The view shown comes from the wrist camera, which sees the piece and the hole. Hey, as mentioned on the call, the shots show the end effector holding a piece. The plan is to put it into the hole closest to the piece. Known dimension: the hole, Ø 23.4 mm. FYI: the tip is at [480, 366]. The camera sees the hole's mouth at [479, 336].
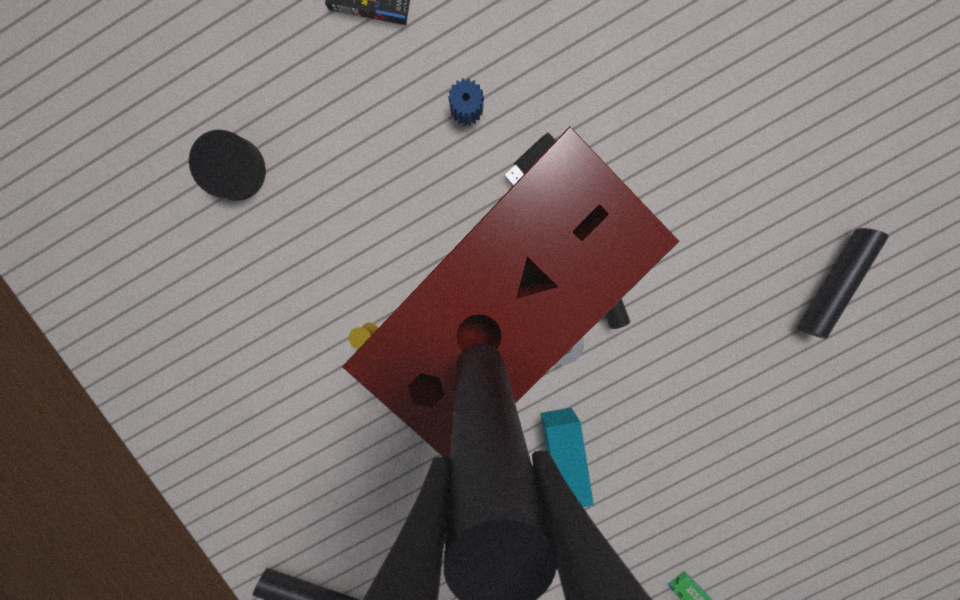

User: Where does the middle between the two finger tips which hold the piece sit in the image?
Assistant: [491, 465]

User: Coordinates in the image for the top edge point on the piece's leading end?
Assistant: [480, 343]

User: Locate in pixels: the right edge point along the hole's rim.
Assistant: [501, 336]

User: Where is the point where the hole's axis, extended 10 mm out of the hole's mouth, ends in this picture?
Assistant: [479, 341]

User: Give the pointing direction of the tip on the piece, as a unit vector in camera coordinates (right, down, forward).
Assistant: [-0.04, -0.22, 0.98]

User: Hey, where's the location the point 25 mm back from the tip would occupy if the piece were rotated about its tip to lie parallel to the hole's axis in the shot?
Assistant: [480, 387]

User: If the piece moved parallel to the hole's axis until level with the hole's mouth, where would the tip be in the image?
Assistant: [479, 349]

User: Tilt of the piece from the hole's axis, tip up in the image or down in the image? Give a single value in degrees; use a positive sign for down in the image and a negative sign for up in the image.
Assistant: -6

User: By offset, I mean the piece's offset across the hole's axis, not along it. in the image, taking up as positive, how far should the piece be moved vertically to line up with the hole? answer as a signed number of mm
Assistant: +7 mm
